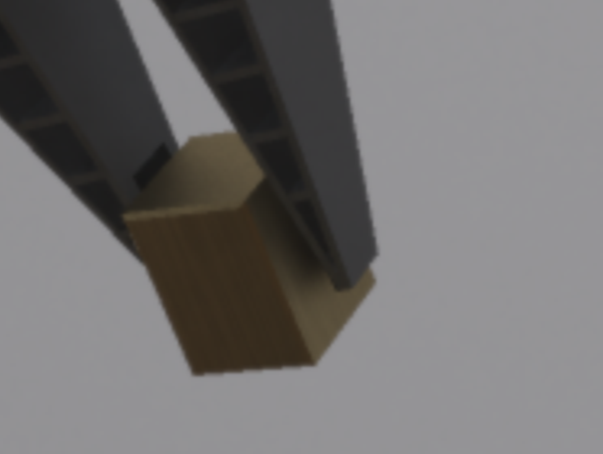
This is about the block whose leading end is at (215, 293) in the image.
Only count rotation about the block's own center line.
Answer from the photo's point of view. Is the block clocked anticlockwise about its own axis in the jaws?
No
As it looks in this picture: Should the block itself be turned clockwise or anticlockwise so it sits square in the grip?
Anticlockwise
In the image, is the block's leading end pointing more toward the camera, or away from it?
Toward
